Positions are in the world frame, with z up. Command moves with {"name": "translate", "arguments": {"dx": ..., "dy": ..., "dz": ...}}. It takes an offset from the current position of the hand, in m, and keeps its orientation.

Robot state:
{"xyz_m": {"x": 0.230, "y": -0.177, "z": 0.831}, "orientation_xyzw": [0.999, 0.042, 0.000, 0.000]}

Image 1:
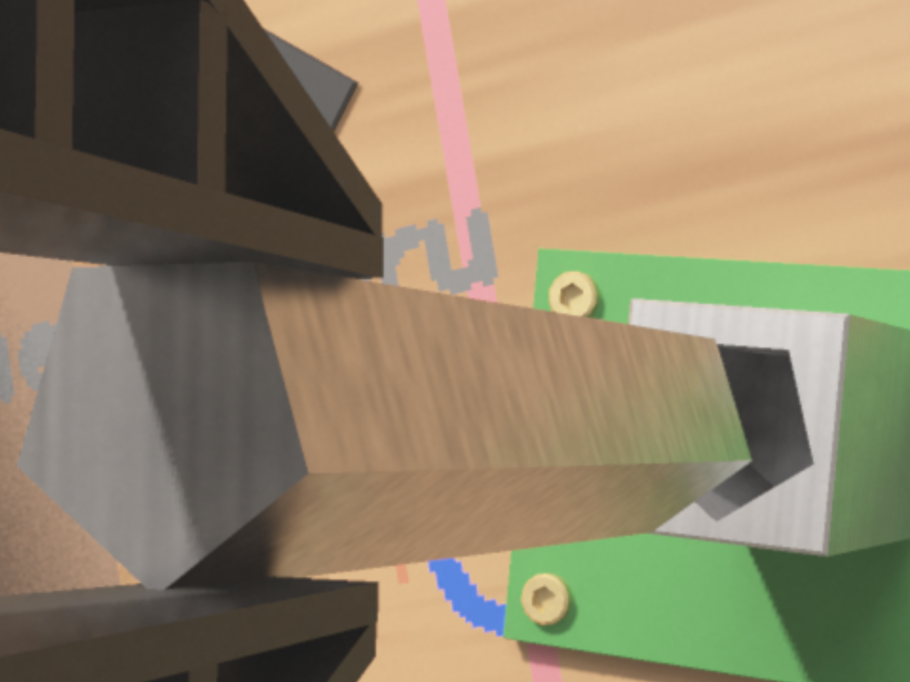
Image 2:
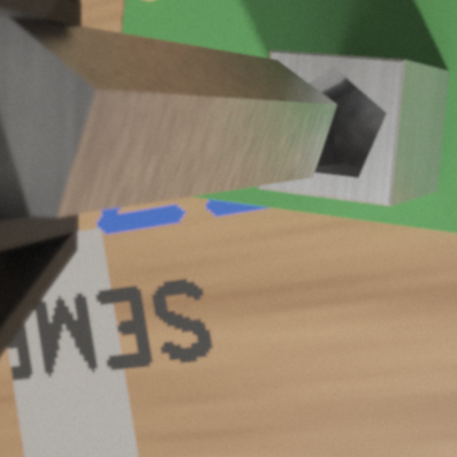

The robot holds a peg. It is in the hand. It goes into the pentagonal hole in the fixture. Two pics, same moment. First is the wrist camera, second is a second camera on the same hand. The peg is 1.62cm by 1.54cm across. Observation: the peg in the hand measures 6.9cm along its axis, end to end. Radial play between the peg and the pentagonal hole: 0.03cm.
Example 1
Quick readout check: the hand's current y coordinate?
-0.177 m

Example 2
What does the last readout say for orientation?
[0.999, 0.042, 0.000, 0.000]
